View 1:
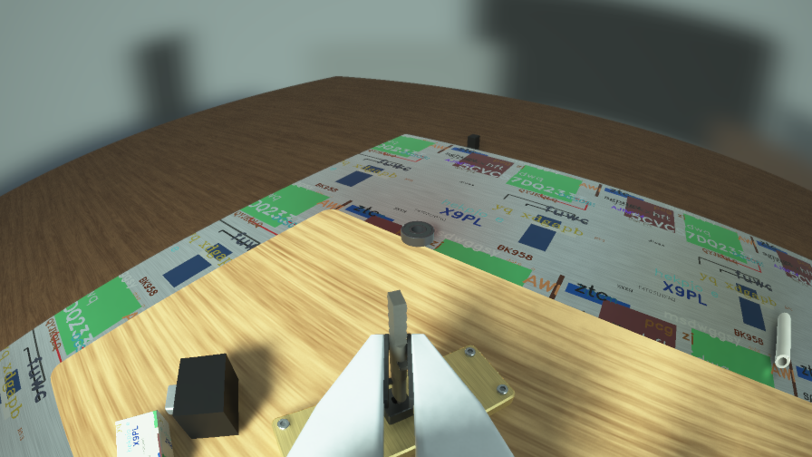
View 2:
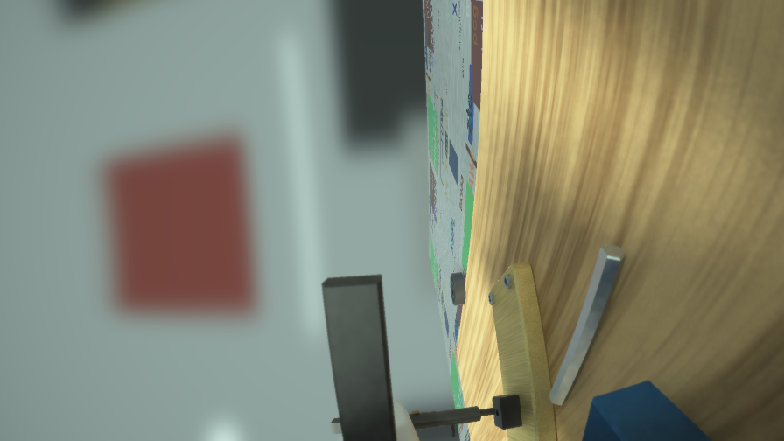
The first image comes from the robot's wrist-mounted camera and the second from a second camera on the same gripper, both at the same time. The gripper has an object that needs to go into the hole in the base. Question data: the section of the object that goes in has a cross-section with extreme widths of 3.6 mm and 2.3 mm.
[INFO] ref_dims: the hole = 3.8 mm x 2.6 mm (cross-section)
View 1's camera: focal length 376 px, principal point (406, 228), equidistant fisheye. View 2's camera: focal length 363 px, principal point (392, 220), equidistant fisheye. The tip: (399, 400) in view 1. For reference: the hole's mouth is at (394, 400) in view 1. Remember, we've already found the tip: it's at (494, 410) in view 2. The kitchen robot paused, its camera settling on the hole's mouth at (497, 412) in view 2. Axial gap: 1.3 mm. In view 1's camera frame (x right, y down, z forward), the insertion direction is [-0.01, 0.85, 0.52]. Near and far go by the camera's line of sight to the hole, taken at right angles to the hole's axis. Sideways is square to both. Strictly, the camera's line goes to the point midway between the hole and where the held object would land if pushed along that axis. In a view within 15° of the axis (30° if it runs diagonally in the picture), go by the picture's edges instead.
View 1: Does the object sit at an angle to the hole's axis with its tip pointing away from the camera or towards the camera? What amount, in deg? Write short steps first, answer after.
If it were straight, the object would be seen about 32° from end-on
It's seen about 32° from end-on
Its tail end leans 32 - 32 = 0°
Answer: 0 degrees
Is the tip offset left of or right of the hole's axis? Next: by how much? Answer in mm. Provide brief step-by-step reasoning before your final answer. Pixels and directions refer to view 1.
Tip at (399, 400), hole at (394, 400)
Gap along the axis ≈ 1.3 mm
Pushed straight in, it lands at (399, 402)
Its miss has a component of 4.5 px right
Scale that way ≈ 2.41 px/mm
Offset = 4.5 / 2.41 = 1.9 mm
Answer: 1.9 mm right
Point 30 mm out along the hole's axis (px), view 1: (393, 356)
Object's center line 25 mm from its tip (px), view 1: (398, 364)
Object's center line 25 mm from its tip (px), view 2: (426, 420)
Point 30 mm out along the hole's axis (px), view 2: (415, 423)
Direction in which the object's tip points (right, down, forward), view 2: [1.00, -0.09, 0.00]
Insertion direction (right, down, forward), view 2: [1.00, -0.08, -0.01]
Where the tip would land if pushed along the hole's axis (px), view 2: (498, 410)
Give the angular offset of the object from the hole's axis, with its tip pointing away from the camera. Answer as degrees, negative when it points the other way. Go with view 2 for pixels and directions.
0
